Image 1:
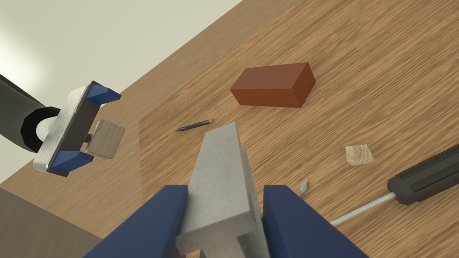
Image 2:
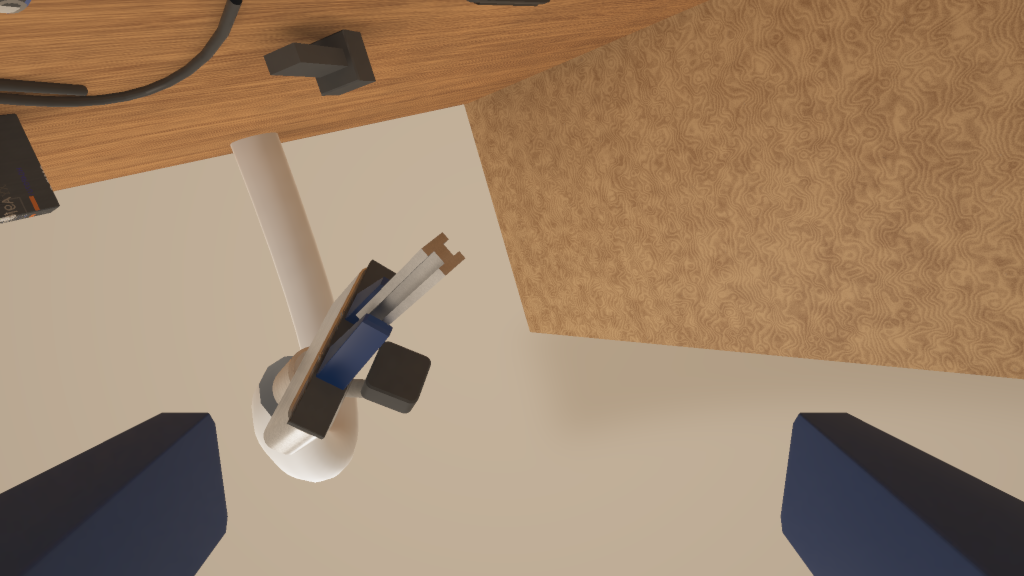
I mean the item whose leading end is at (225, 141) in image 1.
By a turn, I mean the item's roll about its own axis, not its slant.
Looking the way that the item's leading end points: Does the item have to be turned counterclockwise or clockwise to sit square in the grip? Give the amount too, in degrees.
22 degrees clockwise

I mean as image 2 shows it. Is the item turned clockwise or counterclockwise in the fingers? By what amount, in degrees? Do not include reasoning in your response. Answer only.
22 degrees clockwise

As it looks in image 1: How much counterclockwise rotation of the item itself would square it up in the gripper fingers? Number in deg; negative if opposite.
-22
